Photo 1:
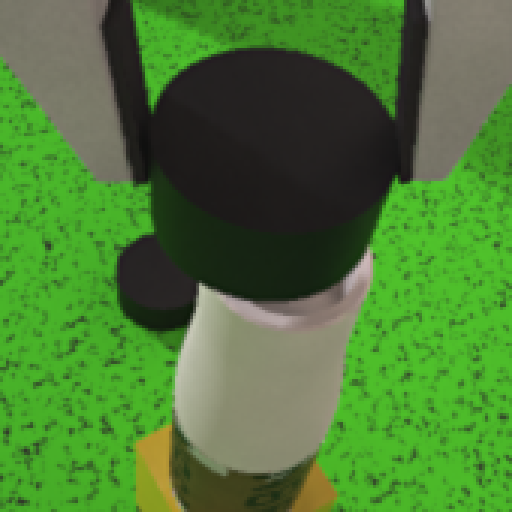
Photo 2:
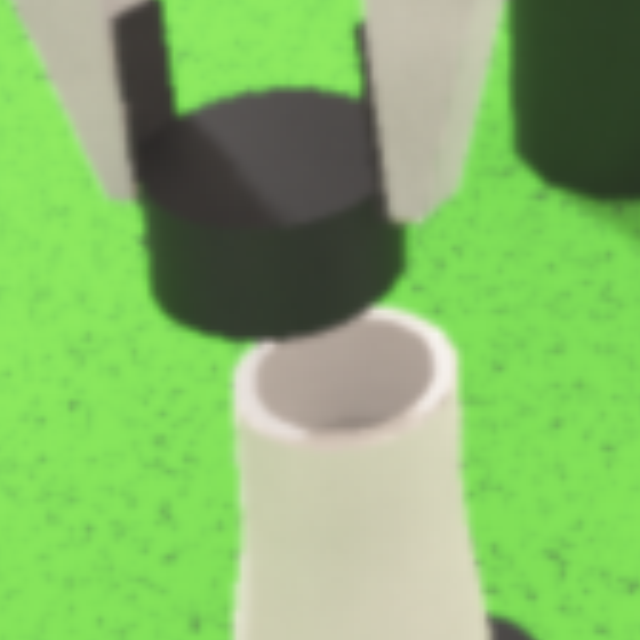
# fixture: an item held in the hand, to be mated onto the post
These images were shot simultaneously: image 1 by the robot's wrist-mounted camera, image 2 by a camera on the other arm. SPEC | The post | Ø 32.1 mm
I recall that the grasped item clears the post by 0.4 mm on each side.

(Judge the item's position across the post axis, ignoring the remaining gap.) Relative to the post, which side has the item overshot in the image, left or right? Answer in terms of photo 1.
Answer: Left

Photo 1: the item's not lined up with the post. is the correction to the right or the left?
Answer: to the right

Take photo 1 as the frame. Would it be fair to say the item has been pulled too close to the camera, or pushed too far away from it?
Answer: pulled
